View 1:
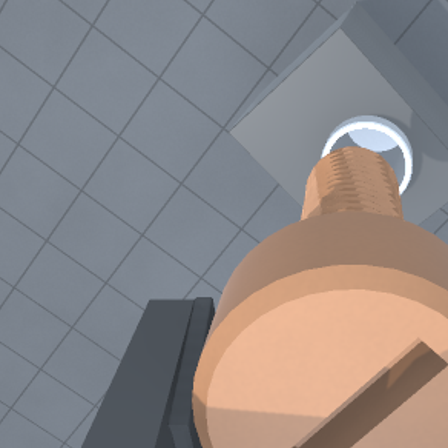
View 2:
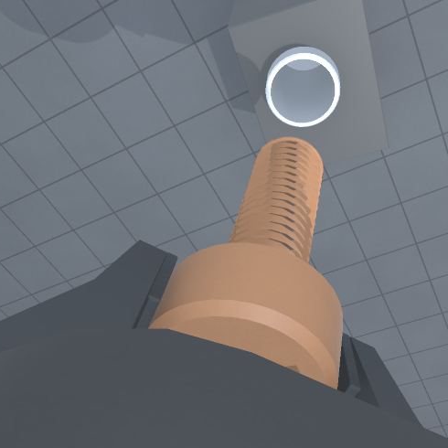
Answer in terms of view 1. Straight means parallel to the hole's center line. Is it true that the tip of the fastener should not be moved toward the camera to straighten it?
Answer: No
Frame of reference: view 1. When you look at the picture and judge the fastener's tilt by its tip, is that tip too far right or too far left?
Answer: The tip is too far left.
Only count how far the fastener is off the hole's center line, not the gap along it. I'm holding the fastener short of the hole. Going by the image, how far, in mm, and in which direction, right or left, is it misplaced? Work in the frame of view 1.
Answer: 1.7 mm, left
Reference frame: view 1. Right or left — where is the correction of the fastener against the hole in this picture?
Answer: Right
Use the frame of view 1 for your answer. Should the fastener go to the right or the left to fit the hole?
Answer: It should go to the right.
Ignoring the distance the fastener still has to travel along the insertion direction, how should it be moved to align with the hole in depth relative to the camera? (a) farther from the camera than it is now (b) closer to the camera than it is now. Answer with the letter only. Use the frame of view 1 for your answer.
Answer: a
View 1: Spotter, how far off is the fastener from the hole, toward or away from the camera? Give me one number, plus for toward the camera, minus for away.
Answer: +7.1 mm
